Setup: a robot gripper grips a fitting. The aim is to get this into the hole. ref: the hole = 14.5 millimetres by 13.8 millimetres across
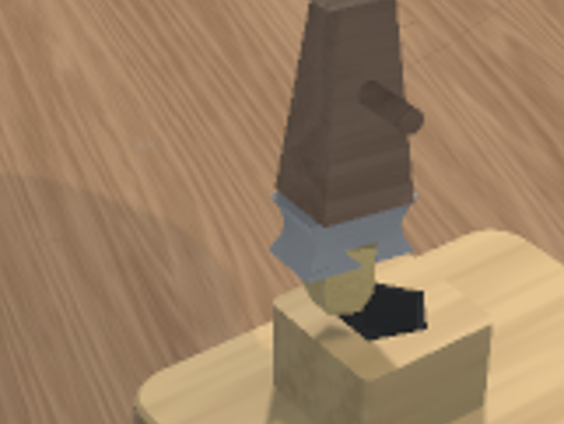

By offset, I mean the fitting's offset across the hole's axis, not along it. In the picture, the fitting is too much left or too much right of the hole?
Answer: Too much left
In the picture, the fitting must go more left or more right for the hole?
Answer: More right
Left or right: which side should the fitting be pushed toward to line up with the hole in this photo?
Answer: right
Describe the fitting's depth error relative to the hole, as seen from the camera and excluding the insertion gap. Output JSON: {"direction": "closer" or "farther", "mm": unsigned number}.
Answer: {"direction": "closer", "mm": 4.0}
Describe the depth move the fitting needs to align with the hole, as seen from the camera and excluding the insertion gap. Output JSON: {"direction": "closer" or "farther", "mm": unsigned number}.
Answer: {"direction": "farther", "mm": 4.0}
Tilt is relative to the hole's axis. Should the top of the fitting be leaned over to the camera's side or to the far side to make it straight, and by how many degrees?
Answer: To the camera's side, 6 degrees.
